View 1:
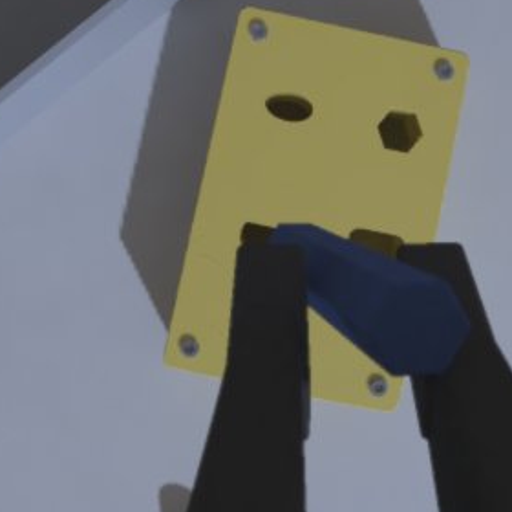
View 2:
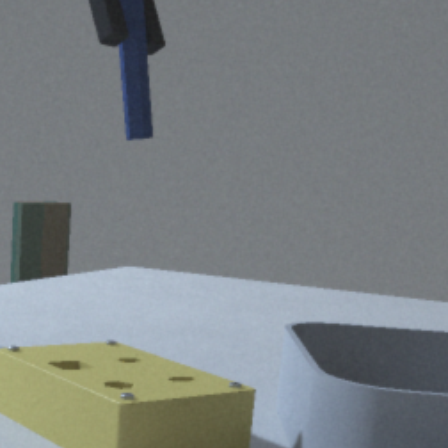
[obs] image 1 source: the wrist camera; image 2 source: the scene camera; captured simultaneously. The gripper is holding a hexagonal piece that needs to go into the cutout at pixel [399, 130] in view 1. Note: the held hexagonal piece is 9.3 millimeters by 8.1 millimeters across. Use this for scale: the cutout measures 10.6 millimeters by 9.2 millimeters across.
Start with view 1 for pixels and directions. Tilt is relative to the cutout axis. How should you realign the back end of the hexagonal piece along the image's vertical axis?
Tilt it up
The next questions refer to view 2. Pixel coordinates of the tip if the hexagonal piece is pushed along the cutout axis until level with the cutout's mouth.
x=123, y=362
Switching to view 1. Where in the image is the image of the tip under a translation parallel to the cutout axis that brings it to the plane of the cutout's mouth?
x=285, y=230
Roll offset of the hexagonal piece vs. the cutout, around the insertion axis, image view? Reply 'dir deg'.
ccw 12.0
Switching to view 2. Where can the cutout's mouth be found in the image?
x=119, y=384
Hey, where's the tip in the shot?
x=139, y=138
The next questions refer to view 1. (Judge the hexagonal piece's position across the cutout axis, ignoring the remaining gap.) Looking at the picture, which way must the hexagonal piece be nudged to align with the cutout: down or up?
Up
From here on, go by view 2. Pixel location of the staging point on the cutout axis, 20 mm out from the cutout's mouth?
x=123, y=322
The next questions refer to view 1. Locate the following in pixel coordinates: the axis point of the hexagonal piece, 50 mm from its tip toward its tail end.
x=395, y=314
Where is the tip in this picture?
x=293, y=251
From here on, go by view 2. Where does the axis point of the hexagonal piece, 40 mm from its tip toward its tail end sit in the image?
x=129, y=10
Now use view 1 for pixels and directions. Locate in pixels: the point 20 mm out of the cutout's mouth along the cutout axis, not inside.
x=413, y=123
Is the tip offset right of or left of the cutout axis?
Left
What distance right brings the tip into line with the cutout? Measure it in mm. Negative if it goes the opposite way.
26
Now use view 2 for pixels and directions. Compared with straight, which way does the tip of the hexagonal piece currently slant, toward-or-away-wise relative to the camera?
Away from the camera
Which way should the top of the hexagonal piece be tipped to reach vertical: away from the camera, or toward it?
away
